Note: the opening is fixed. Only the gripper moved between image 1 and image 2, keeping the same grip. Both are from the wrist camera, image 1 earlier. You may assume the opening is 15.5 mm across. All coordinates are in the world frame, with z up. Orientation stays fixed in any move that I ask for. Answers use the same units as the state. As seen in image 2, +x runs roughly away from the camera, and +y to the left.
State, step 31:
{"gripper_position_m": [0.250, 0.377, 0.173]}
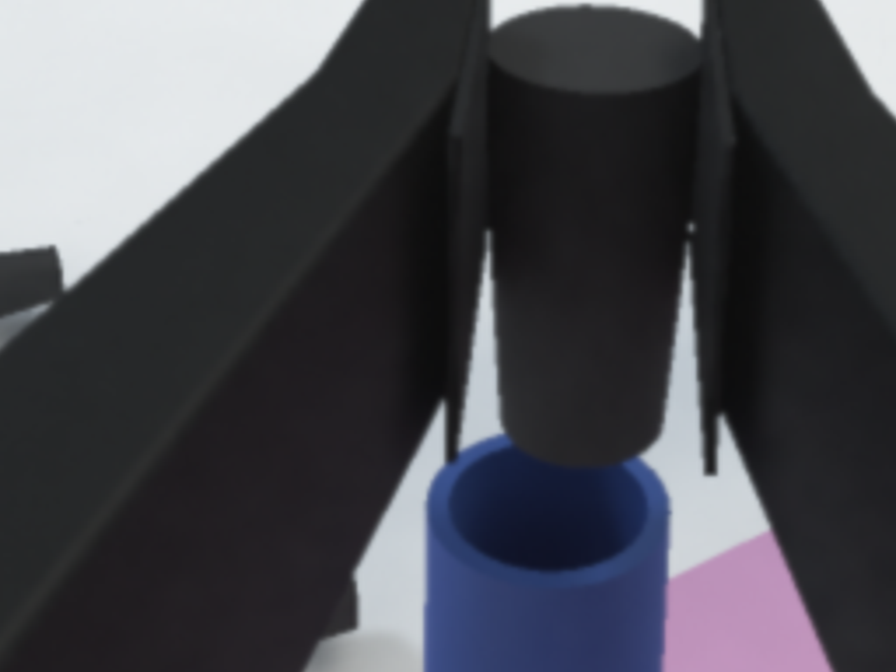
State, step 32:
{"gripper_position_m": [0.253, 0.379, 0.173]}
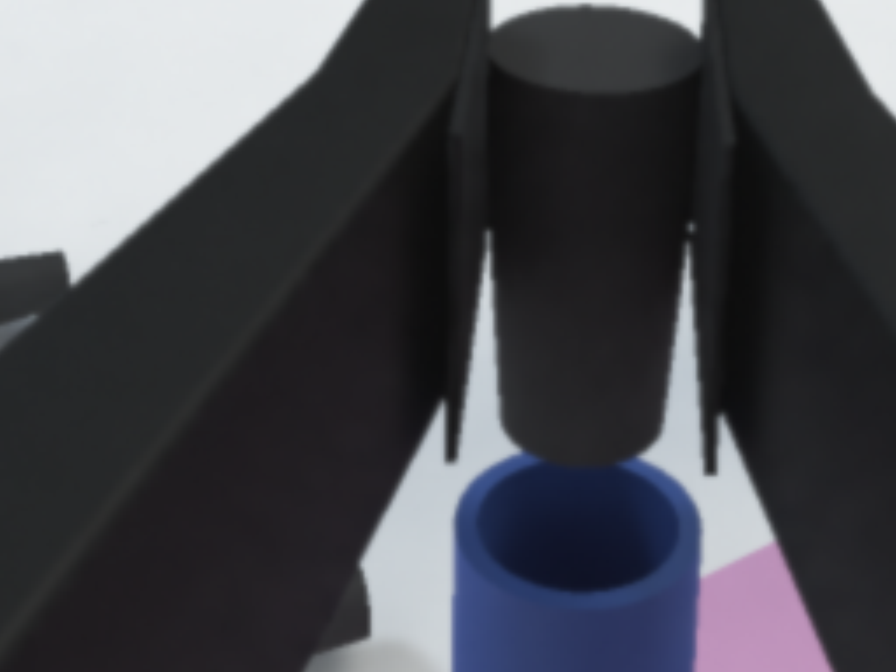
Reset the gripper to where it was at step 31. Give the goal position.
[0.250, 0.377, 0.173]

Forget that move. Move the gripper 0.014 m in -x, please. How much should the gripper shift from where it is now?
[-0.014, 0.000, 0.000]

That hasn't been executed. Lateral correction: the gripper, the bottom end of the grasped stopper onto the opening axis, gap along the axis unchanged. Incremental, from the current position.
[0.000, 0.000, 0.000]
